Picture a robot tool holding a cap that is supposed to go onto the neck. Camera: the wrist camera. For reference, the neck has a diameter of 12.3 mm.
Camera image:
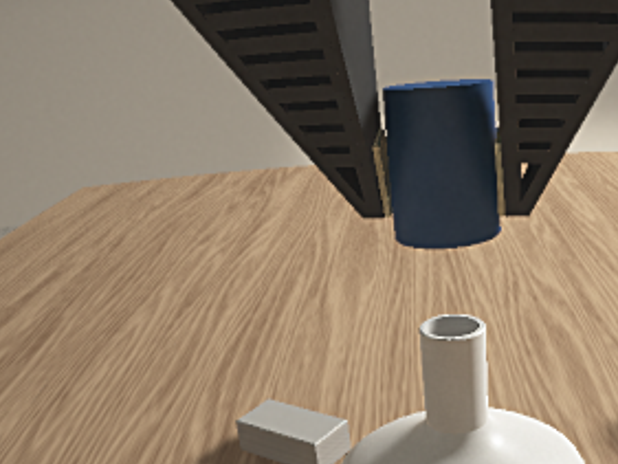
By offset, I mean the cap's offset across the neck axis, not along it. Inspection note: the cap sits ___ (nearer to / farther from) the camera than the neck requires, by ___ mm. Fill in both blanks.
Nearer to, 1.6 mm
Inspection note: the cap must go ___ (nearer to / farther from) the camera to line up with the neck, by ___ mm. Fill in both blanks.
Farther from, 1.6 mm
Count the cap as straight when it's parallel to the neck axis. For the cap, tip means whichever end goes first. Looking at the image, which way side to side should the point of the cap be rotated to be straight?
Left
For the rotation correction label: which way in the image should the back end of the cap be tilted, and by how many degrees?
Right, 1.8°
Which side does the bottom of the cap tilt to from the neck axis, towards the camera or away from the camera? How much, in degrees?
1.8° towards
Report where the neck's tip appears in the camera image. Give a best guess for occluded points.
(452, 326)
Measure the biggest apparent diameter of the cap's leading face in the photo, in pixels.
106
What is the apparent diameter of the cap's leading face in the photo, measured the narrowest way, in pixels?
26
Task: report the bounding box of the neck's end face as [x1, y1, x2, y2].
[419, 313, 485, 339]
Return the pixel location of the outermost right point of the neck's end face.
(485, 324)
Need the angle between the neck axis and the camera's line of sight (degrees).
67.0
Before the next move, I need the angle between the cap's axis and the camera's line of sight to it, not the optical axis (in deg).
75.6
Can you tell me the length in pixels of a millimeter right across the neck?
5.4
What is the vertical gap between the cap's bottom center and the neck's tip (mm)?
18.0
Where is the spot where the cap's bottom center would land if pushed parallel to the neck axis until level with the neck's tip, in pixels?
(452, 329)
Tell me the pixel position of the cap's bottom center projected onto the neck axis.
(448, 232)
